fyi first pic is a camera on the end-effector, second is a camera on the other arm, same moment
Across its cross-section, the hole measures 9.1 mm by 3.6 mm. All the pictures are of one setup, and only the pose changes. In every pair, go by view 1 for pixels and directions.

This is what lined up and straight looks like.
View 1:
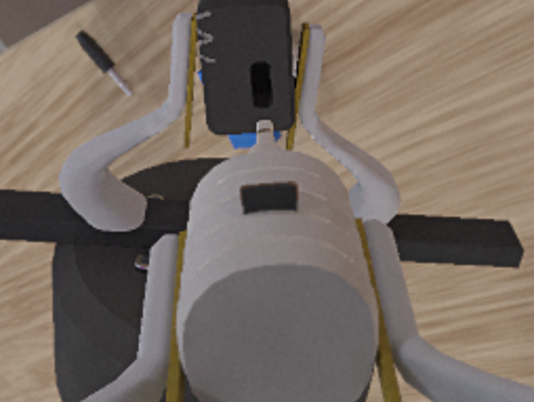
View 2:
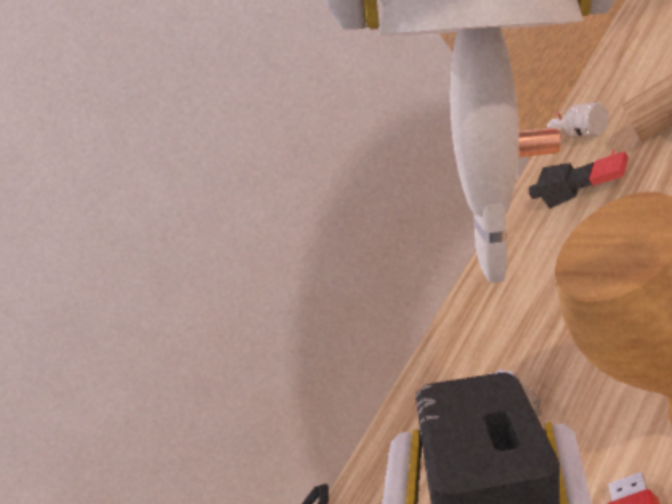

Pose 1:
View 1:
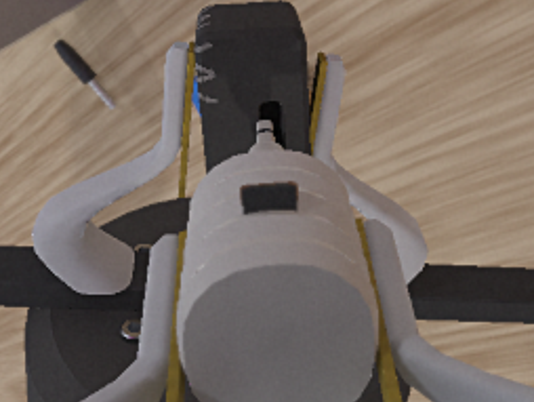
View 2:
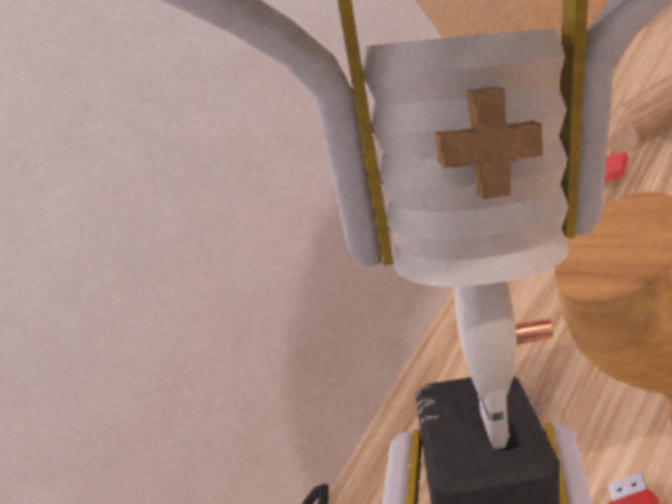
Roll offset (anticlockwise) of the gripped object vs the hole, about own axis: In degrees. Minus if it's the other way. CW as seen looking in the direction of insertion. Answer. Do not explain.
0

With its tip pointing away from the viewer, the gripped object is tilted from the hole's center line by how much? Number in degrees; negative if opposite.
0

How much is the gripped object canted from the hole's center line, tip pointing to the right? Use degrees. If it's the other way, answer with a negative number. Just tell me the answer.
1

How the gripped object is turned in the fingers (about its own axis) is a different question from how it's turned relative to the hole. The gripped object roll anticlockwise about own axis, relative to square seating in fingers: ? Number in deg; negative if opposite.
0

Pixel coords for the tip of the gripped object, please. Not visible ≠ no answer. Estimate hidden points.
(265, 138)

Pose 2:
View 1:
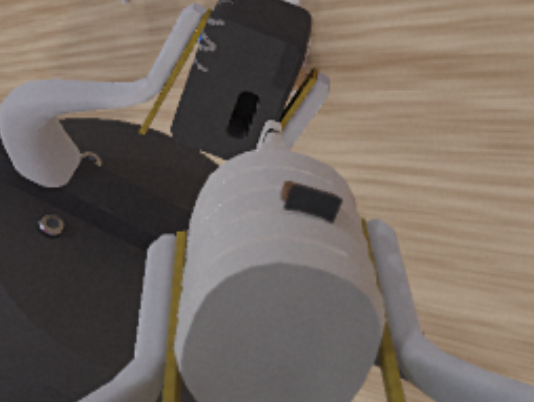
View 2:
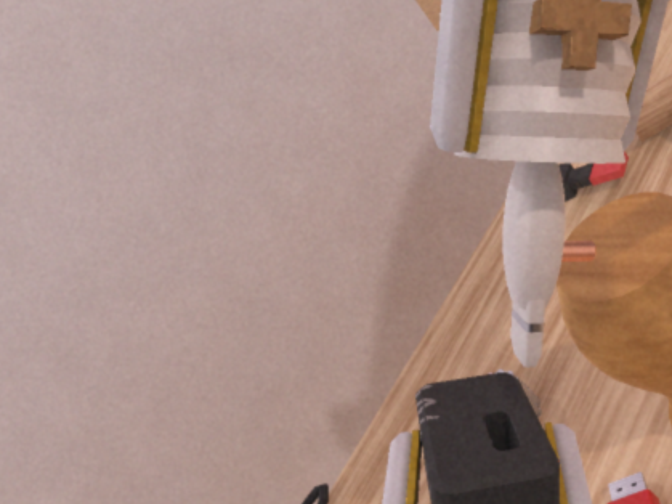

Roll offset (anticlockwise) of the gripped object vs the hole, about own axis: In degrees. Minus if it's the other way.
1

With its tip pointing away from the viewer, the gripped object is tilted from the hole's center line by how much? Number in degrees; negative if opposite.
6

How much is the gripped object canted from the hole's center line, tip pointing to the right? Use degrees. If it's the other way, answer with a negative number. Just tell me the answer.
-7

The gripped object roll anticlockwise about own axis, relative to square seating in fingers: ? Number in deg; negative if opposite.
-22

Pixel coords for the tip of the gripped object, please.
(266, 138)
